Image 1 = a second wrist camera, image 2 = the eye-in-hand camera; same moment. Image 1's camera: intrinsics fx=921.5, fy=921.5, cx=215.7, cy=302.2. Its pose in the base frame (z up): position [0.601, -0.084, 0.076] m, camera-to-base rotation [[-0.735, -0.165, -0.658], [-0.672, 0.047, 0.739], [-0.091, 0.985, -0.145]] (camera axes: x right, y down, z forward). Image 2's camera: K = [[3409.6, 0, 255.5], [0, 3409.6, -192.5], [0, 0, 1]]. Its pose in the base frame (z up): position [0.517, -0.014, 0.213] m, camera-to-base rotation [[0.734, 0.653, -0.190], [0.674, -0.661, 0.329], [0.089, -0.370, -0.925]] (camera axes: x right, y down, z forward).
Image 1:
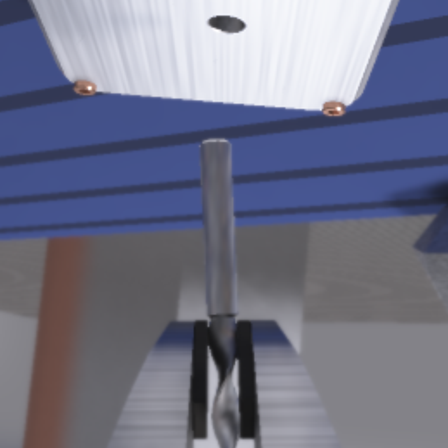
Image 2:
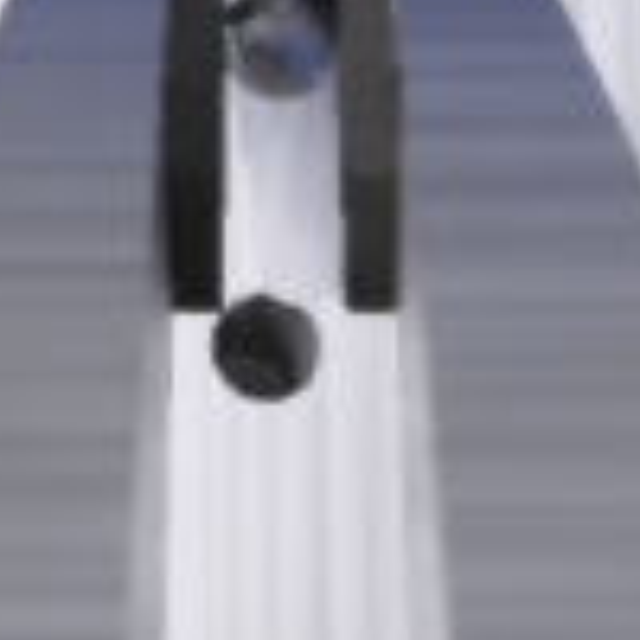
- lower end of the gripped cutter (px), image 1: (214, 141)
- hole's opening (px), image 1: (226, 24)
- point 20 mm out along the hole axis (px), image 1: (216, 130)
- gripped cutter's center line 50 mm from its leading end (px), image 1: (227, 426)
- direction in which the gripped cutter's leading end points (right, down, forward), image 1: [-0.04, -1.00, 0.05]
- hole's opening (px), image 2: (266, 346)
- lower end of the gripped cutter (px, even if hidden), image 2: (303, 262)
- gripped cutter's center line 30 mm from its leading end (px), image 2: (282, 52)
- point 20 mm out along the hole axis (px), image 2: (298, 269)
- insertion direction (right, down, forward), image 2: [-0.09, 0.37, 0.92]
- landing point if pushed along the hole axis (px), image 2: (267, 348)
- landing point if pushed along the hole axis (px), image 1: (226, 24)
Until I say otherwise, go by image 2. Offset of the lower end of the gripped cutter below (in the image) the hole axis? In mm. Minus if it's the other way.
0.1
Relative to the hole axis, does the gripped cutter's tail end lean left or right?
left
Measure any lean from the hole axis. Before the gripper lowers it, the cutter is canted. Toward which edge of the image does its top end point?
Left
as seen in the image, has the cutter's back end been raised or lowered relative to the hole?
it's been raised.
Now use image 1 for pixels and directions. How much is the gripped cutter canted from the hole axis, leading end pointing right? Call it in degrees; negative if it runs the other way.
-8
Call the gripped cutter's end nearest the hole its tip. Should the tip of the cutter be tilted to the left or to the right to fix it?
The tip should be tilted to the right.
